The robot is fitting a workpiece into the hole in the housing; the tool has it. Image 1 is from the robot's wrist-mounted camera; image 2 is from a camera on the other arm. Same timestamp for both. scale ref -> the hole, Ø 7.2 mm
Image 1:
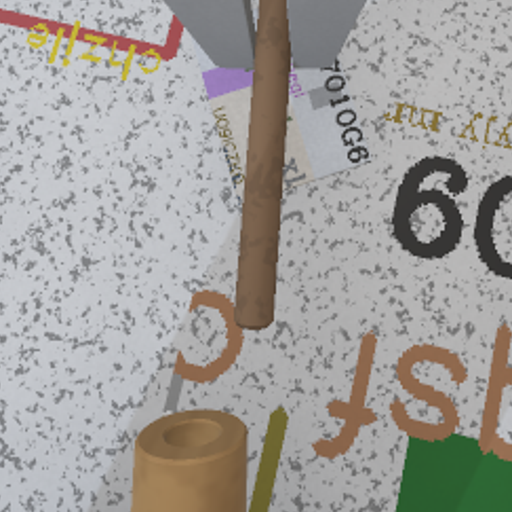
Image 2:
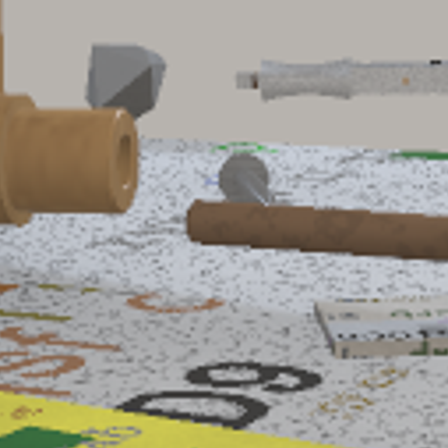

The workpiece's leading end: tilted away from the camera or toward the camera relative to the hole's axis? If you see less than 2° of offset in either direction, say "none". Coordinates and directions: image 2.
away

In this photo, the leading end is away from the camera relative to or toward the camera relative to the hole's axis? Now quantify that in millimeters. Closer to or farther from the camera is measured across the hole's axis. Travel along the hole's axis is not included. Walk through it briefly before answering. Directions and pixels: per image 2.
Image 2: leading end at [190, 221], hole at [125, 161]
Image 1: leading end at [253, 325], hole at [192, 432]
Let g be the gap along the axis, d the offset away from image 2's camera, and s the offset downward in image 2
s ≈ 7.9 mm
In image 2 it looks 8.9 mm out along the axis: 0.95 g + 0.3 d = 8.9
In image 1 it looks 8.1 mm across the axis (right is positive): -0.93 d + 0.37 s = 8.1
Solving: g = 11.1 mm, d = -5.6 mm
Answer: 5.6 mm toward

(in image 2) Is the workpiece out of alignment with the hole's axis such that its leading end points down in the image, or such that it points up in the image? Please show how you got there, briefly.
Leading end at [190, 221]
30 mm back along its center line: [409, 236]
If it were straight, that would be at [412, 226]
The difference has a component of 9.4 px down in the image
At about 7.78 px/mm, that's 9.4 / 7.78 = 1.2 mm
Its back end leans asin(1.2 / 30) = 2° that way, so its leading end points up in the image
Answer: up
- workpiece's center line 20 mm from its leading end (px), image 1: [263, 184]
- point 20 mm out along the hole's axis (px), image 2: [265, 163]
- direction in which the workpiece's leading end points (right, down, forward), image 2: [-0.95, -0.03, 0.31]
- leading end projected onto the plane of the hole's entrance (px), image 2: [111, 219]
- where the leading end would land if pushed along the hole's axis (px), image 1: [251, 409]
